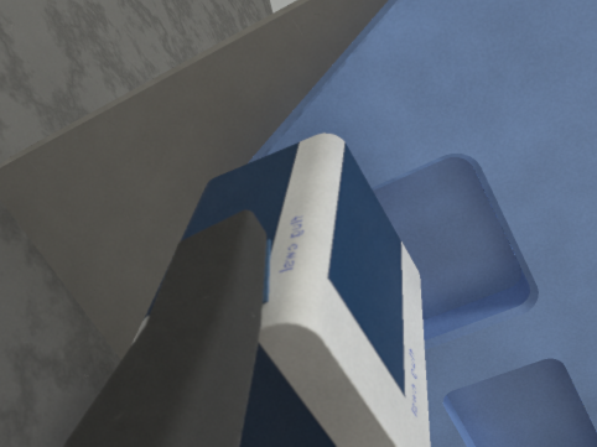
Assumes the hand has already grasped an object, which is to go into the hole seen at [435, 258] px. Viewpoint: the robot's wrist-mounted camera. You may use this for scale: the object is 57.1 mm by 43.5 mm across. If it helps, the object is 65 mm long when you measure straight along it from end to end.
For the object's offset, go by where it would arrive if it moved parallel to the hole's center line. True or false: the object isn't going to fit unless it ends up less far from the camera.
False
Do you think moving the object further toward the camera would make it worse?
Yes
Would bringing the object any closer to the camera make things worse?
Yes
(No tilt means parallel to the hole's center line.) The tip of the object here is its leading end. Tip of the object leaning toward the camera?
Yes
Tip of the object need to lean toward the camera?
No
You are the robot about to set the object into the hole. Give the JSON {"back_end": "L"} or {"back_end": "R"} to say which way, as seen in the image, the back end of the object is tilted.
{"back_end": "L"}
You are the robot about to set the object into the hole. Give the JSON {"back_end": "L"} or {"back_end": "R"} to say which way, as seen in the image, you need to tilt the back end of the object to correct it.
{"back_end": "R"}
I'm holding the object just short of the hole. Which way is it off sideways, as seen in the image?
Left.
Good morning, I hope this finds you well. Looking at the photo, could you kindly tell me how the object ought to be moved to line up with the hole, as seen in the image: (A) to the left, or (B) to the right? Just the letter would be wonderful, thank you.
B
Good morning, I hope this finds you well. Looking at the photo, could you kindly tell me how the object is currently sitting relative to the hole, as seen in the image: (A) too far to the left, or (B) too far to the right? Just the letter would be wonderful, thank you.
A
